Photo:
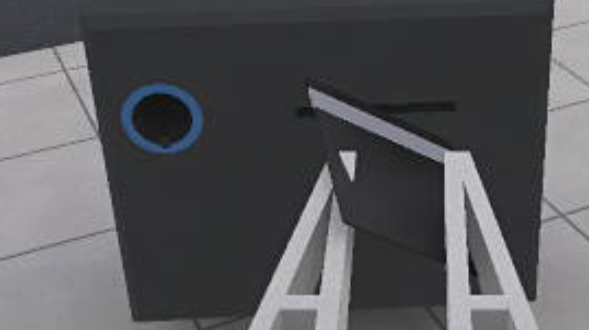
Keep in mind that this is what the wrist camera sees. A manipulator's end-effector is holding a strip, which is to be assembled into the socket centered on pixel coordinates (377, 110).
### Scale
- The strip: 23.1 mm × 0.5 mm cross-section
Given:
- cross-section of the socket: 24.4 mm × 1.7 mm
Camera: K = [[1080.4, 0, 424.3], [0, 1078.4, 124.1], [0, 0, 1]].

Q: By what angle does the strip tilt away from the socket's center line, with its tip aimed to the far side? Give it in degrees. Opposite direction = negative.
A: 4
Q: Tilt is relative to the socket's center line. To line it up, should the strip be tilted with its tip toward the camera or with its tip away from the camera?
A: Tilt it 4° with its tip toward the camera.
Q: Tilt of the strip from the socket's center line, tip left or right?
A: Left
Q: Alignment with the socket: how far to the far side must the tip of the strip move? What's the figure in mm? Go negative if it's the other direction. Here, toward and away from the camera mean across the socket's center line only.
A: 6
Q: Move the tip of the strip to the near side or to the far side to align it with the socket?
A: Far side
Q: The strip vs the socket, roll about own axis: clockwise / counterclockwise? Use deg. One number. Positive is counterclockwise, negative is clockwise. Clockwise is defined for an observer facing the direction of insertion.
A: -31
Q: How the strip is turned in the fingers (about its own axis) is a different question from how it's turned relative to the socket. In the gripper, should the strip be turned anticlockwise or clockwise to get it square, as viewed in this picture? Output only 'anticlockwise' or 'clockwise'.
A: anticlockwise
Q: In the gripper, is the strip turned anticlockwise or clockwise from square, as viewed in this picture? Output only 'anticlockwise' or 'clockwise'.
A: clockwise
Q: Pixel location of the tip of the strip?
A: (378, 110)
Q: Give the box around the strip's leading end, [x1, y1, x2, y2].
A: [308, 77, 445, 141]
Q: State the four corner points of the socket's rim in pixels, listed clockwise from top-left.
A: (296, 108), (457, 102), (456, 112), (297, 118)
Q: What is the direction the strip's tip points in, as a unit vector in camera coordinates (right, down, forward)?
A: [-0.20, -0.42, 0.88]
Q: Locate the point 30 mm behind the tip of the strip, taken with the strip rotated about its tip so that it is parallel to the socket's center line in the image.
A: (390, 234)
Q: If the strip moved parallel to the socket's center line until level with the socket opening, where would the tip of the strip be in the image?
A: (375, 74)
